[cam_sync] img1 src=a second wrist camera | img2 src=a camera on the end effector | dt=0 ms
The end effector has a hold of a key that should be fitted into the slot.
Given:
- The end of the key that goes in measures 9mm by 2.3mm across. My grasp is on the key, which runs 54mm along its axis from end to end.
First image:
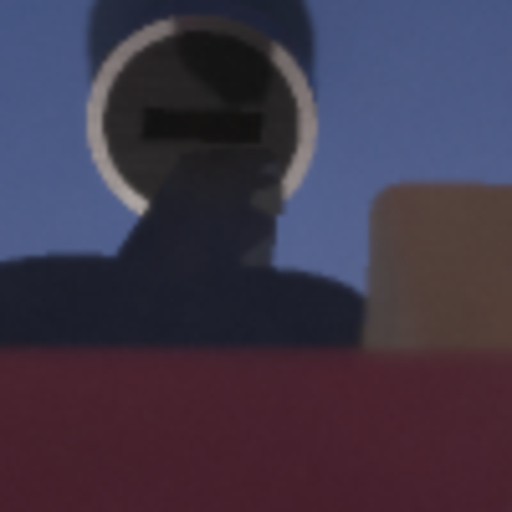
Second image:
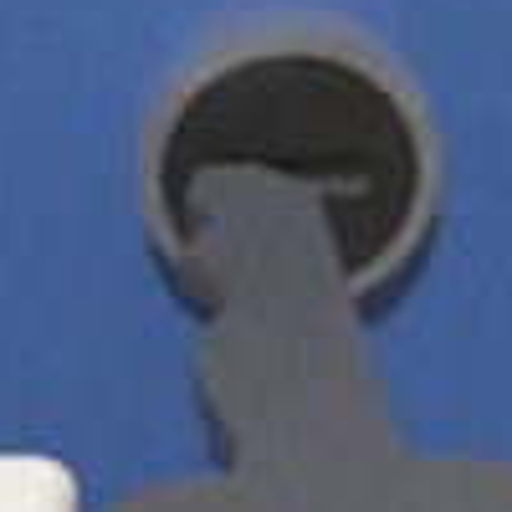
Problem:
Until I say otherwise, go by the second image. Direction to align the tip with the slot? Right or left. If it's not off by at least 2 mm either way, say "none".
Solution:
right
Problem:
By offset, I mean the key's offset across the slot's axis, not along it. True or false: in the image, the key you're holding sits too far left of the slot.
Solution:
True
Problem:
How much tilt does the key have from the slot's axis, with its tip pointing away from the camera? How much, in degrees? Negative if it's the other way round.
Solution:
-5
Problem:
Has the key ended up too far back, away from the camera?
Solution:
No
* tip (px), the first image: (248, 162)
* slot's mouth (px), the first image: (201, 125)
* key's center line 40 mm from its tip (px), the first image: (154, 334)
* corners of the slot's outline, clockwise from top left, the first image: (140, 107), (262, 111), (262, 143), (140, 139)
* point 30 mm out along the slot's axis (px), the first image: (169, 275)
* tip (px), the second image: (226, 182)
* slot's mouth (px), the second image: (289, 175)
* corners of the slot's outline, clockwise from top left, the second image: (208, 157), (370, 152), (369, 193), (209, 198)
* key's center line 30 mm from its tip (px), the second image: (312, 485)
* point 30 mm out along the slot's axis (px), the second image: (330, 426)
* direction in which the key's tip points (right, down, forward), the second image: [-0.16, -0.53, 0.83]
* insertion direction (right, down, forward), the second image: [-0.07, -0.46, 0.89]
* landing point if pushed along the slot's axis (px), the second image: (223, 154)
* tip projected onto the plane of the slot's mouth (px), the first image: (251, 145)
